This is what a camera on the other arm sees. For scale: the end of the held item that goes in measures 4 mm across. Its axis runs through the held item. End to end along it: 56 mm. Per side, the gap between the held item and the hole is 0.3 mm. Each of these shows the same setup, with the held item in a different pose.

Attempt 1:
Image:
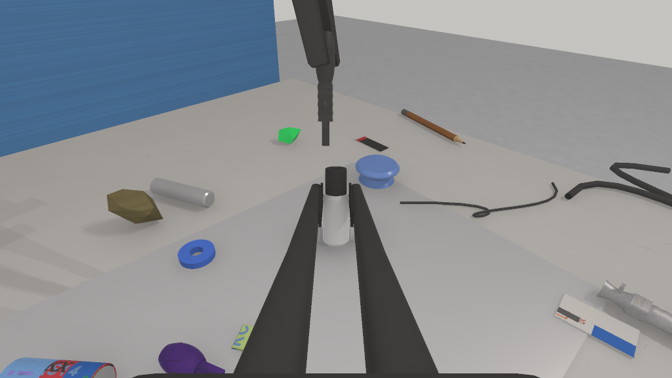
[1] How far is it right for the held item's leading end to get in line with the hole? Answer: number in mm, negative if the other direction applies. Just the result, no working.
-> +5.4

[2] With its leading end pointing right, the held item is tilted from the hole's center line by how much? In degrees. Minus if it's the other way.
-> 0.0

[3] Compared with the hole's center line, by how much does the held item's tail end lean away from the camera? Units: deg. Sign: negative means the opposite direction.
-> 0.0
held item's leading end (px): (325,145)
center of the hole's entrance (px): (335,168)

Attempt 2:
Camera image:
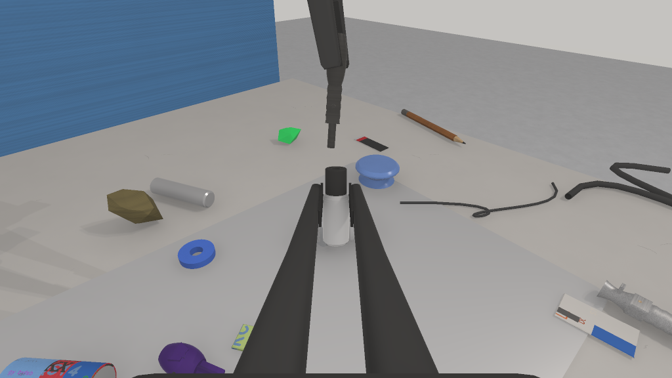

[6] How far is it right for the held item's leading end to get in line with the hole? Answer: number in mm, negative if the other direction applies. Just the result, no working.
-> +2.7

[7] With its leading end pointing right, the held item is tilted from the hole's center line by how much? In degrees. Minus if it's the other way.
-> -3.9

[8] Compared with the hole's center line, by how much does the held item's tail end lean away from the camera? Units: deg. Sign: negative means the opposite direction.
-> +0.3
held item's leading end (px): (330,147)
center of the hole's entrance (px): (335,168)

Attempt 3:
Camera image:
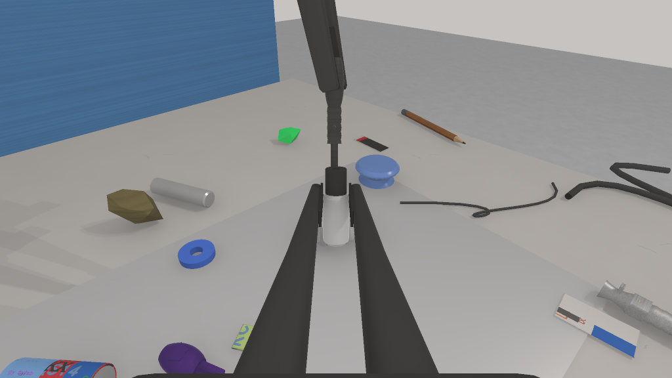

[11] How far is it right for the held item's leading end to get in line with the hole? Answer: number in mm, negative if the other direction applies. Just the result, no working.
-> +0.9

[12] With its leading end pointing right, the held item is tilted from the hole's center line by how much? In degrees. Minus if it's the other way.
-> 0.0

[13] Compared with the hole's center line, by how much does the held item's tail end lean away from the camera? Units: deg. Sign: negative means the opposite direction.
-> 0.0
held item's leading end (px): (334,166)
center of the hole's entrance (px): (335,168)

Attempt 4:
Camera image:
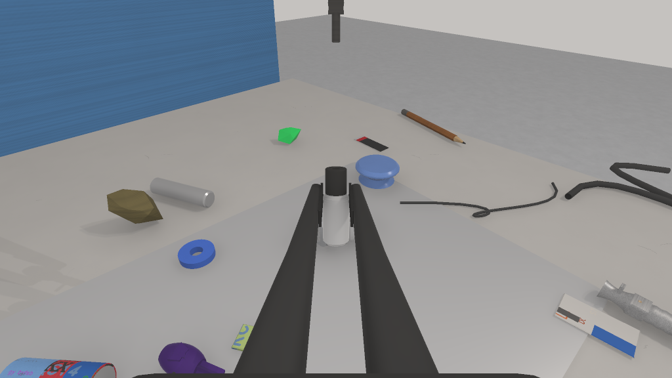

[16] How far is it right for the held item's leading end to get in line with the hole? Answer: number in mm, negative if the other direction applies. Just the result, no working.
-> 0.0

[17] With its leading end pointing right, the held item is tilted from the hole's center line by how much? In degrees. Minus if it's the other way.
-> 0.0
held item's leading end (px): (335,42)
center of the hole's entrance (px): (335,168)

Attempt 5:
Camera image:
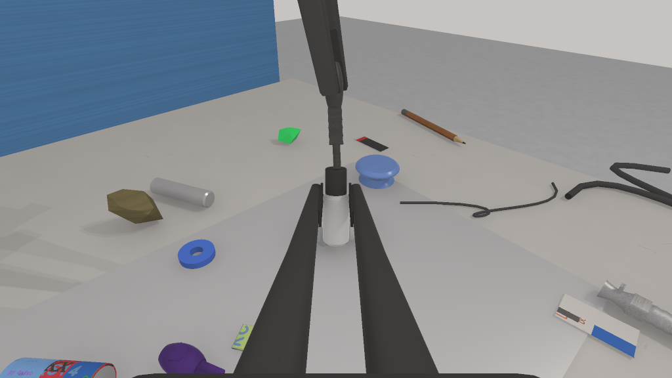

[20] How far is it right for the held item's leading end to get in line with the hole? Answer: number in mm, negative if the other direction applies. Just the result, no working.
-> -0.7

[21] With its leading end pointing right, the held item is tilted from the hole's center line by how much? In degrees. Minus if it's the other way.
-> +2.5

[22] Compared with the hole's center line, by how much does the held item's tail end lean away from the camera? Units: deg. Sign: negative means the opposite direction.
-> +17.6
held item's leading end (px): (337,168)
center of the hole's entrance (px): (335,168)
